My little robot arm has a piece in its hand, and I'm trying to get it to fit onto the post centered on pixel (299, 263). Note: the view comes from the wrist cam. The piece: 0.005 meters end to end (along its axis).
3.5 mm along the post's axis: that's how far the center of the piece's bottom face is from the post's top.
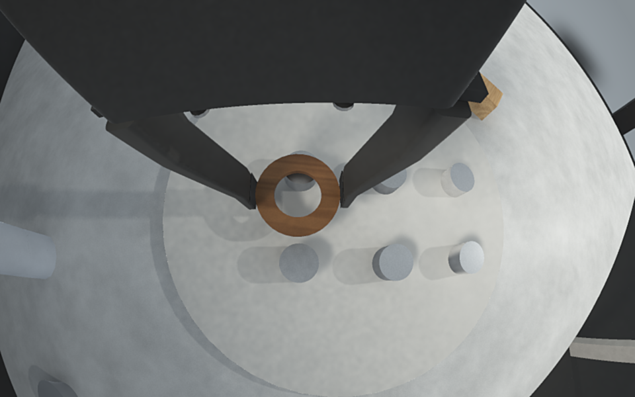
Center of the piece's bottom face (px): (297, 195)
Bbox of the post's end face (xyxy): [279, 243, 318, 282]
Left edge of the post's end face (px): (279, 262)
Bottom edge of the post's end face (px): (298, 282)
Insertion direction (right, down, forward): [-0.09, 0.28, 0.96]
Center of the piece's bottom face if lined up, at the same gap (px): (299, 262)
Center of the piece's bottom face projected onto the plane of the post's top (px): (297, 196)

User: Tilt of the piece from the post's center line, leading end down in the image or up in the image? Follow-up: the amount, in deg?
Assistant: Unclear from this view: somewhere between 7° up and 25° down. A closer look or another angle would help.

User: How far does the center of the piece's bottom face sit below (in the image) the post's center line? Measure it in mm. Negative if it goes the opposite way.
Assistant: -44.6

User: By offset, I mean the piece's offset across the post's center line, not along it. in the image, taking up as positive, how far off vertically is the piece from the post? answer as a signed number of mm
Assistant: +44.6 mm

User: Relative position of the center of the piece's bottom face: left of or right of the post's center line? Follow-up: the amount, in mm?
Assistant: Left, 1.6 mm

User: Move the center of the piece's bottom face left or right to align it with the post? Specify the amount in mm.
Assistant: Right, 1.6 mm
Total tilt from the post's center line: 3°
